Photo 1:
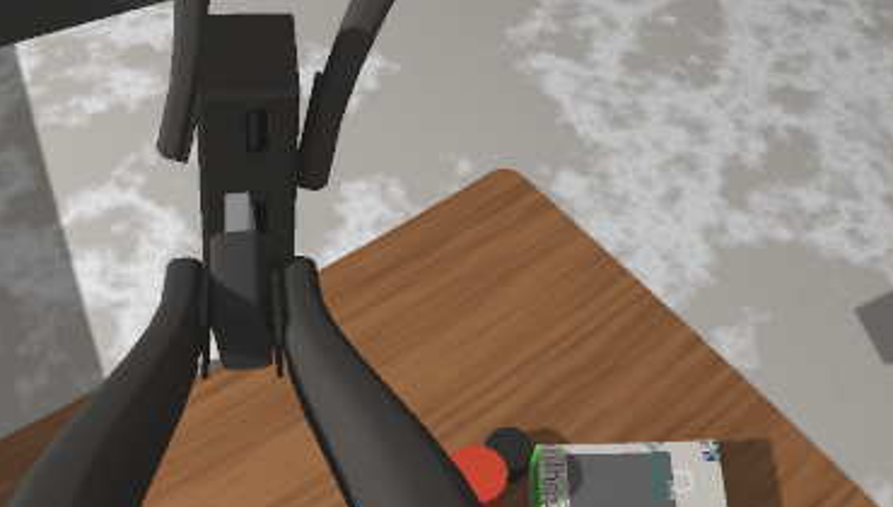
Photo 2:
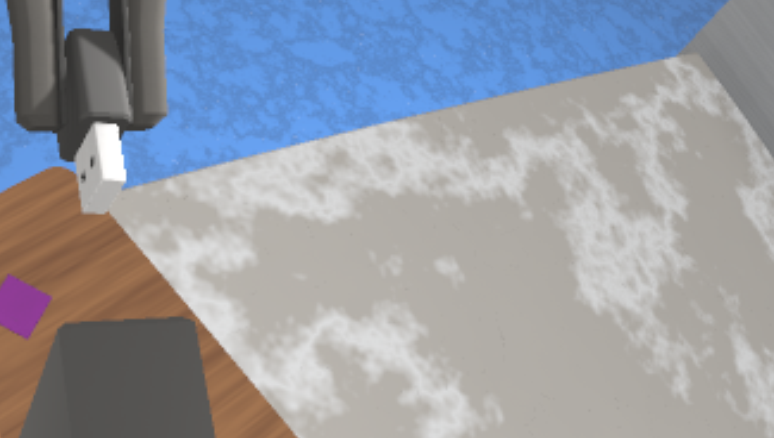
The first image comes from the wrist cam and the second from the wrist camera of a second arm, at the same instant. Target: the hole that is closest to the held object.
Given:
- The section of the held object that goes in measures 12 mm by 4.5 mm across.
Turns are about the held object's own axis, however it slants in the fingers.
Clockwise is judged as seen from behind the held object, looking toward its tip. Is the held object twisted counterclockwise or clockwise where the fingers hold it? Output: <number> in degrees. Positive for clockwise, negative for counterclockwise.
-8
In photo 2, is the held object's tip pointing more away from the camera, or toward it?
toward
